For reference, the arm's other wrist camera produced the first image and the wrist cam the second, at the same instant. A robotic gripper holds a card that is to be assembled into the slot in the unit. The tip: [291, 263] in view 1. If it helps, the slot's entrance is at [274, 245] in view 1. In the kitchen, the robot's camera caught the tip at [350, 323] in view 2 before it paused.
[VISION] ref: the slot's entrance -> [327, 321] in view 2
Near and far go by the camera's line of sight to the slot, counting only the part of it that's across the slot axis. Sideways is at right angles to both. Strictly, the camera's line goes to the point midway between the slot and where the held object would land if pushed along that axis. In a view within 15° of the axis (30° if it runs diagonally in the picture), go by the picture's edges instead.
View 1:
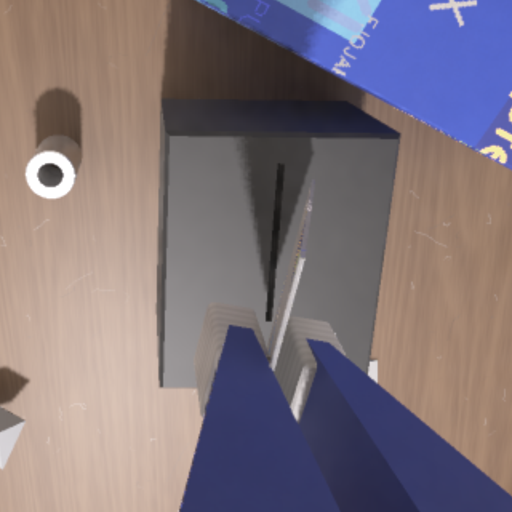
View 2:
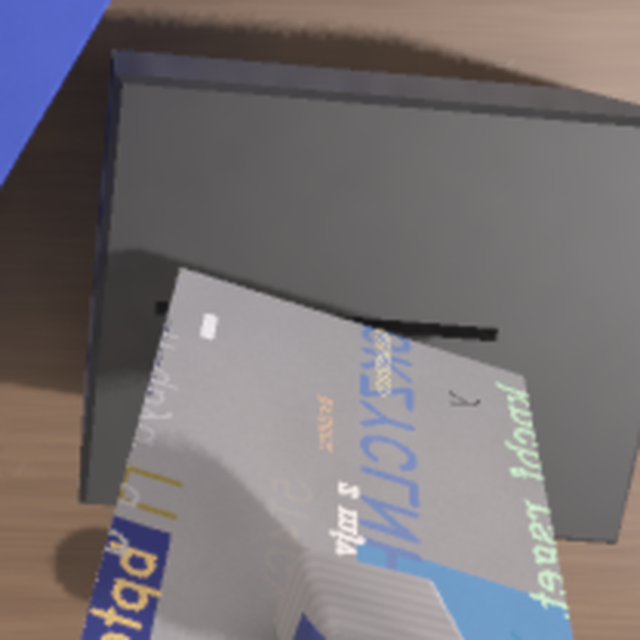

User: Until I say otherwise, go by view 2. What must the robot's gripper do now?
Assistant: Tilt the card's rear end 11° right and 17° toward the top of the picture, pivoting on its tip. Roll it 11° counterclockwise, as seen from its rear end. Move the card 1.5 mm left and 2.9 mm toward the bottom of the picture. Then guide it straight in.
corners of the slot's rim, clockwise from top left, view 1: [277, 163], [285, 164], [272, 321], [265, 321]
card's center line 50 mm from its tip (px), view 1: [278, 326]
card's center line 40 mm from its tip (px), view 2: [345, 506]
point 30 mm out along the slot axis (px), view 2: [369, 389]
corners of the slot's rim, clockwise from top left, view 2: [156, 301], [497, 328], [495, 341], [155, 314]
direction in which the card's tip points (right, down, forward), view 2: [0.20, -0.53, 0.83]
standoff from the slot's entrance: 9.8 mm
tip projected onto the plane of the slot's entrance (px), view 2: [337, 304]
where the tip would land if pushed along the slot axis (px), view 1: [283, 249]

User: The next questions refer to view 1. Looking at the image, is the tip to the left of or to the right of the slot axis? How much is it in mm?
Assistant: right, 2.0 mm

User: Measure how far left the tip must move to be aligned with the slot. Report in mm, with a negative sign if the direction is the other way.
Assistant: 2.0

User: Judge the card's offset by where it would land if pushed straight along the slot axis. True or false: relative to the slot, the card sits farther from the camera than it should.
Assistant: True

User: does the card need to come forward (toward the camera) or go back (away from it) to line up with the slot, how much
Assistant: forward, 2.5 mm
